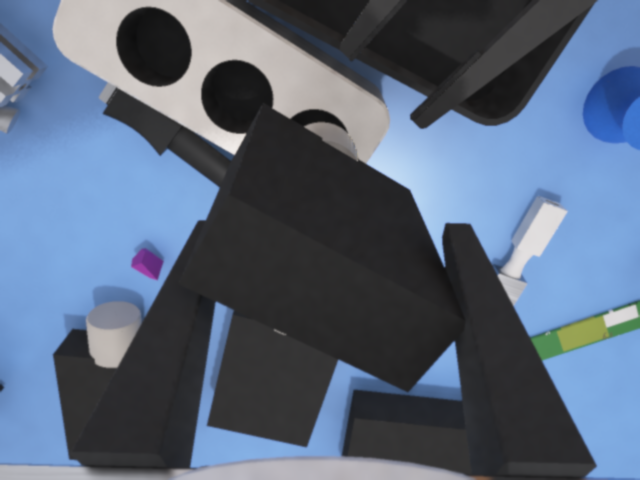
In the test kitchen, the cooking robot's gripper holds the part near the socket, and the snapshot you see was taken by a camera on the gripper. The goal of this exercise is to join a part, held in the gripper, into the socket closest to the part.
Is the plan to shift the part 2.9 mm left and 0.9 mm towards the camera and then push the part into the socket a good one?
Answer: Not yet. Swing the part's tail end 2 deg left, pivoting on its tip. Then make that move, and guide it straight in.
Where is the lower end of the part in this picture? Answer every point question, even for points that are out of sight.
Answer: (321, 156)
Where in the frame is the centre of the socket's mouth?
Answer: (314, 144)
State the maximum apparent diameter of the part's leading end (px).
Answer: 68
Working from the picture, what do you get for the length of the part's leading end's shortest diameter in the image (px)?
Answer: 65
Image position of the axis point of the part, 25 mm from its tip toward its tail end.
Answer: (322, 181)
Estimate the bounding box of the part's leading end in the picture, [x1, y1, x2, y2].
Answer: [287, 123, 354, 188]
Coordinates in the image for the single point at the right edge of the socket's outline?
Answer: (348, 148)
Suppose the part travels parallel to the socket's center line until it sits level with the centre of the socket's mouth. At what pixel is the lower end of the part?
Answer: (322, 147)
